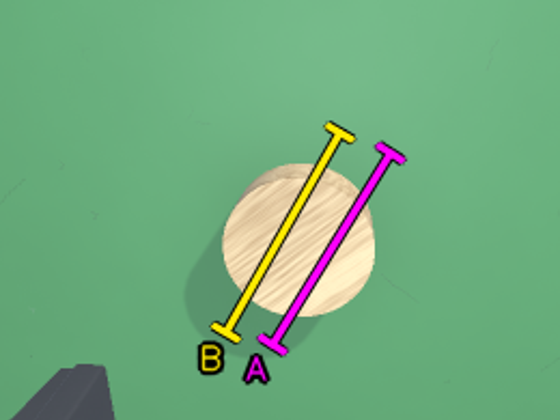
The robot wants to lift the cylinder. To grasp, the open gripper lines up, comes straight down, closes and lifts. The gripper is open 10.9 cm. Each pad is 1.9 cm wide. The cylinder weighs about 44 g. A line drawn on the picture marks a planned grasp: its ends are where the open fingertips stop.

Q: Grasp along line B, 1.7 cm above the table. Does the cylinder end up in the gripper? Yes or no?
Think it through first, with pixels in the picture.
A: Open fingertips: (225, 332) and (339, 132)
Way in: clear.
The fingers overlap it by 0.6 cm from their tips.
Width at the pads: 6.4 cm
Once gripped, the pads press on it head-on.
Weight: about 44 g
Center of mass: (300, 240), 0.9 cm horizontally from the middle of where it's gripped
The pads can hold that.
Answer: Yes
